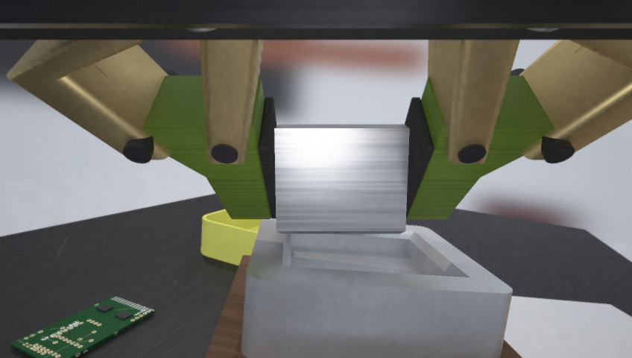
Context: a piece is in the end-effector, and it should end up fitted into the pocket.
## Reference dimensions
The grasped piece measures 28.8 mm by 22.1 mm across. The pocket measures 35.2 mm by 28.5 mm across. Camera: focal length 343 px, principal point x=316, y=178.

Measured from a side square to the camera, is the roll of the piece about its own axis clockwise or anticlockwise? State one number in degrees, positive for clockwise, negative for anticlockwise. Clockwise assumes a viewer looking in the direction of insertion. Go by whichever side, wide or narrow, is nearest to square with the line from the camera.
-4
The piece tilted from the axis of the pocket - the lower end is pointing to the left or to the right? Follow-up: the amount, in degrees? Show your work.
Lower end at x=337, y=221
20 mm back along its center line: x=338, y=142
If it were straight, that would be at x=346, y=143
The difference has a component of 7.6 px to the left
At about 4.05 px/mm, that's 7.6 / 4.05 = 1.9 mm
Its tail end leans asin(1.9 / 20) = 5° that way, so its lower end points to the right
=> Right, 5°
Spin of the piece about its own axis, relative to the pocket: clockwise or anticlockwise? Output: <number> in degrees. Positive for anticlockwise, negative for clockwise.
-4
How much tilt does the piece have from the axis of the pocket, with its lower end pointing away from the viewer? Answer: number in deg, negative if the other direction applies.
1
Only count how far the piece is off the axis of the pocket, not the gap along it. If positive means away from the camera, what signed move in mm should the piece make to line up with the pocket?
-1.4 mm
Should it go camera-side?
Yes.
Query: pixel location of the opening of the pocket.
x=361, y=245
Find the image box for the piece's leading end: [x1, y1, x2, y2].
[280, 212, 400, 233]
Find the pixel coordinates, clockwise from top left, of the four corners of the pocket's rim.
x=291, y=224, x=409, y=232, x=456, y=272, x=292, y=263
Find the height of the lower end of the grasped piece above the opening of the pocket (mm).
4.8 mm
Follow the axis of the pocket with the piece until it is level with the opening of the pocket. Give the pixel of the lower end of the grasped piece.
x=335, y=239
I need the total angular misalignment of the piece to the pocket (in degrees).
5°
